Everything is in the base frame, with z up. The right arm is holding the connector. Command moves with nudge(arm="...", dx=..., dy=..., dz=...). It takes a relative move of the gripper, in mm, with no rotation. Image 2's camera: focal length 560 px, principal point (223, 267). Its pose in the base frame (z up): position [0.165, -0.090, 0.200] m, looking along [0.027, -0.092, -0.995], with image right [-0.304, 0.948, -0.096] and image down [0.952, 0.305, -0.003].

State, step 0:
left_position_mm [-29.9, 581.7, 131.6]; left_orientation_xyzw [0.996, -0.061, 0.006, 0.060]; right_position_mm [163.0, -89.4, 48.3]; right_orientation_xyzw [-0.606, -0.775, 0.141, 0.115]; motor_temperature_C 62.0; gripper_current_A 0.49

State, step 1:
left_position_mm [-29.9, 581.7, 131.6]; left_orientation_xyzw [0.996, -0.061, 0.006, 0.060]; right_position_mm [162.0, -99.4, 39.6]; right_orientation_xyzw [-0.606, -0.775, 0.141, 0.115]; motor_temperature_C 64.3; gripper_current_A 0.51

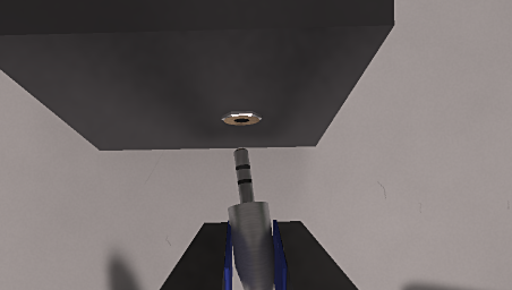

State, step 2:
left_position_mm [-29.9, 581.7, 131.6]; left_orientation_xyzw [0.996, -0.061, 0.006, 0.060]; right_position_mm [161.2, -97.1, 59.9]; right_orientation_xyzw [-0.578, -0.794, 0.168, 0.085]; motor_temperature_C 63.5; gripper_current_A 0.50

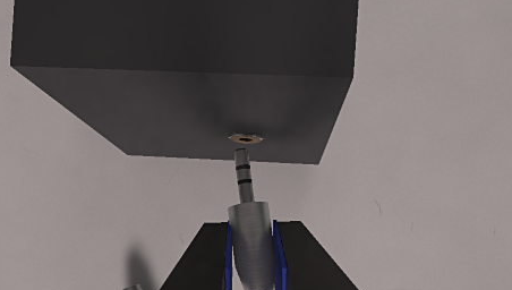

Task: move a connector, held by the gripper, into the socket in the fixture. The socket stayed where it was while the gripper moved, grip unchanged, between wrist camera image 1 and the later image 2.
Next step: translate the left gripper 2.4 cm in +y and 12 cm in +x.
nudge(arm="left", dx=120.0, dy=24.0, dz=0.0)
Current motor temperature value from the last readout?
63.5 C
